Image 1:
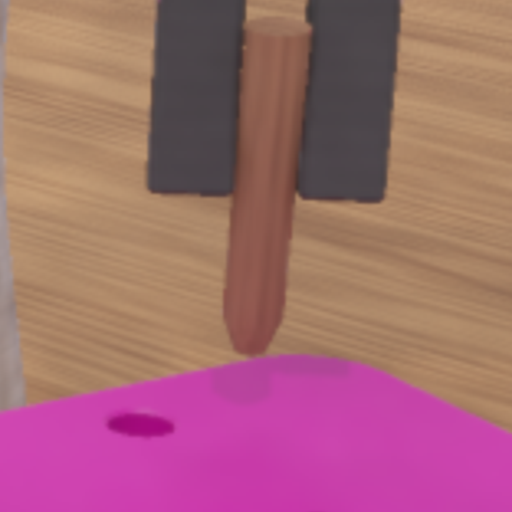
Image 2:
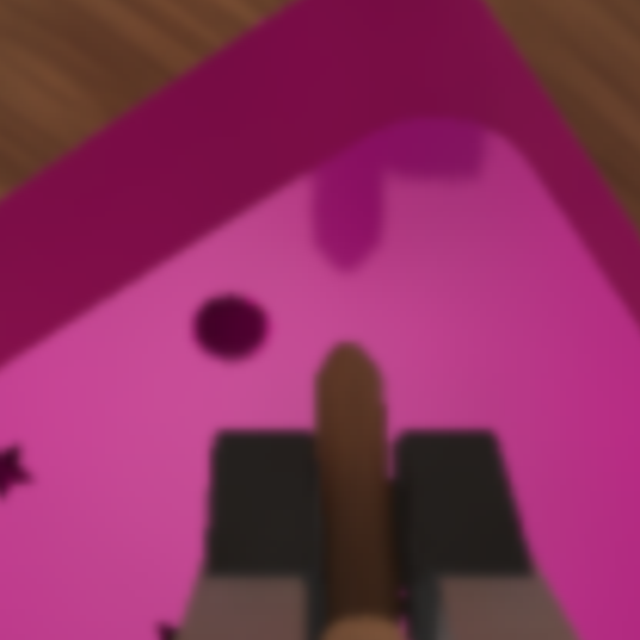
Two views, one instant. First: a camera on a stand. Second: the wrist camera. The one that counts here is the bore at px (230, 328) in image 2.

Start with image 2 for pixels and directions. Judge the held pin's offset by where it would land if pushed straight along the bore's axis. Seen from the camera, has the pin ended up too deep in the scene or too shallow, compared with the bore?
Too shallow

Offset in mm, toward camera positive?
2.3 mm

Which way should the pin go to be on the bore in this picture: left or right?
left

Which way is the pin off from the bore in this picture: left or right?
right

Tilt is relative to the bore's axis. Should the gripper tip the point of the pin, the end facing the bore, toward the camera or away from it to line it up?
Away from it

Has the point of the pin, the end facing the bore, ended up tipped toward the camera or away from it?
Toward the camera
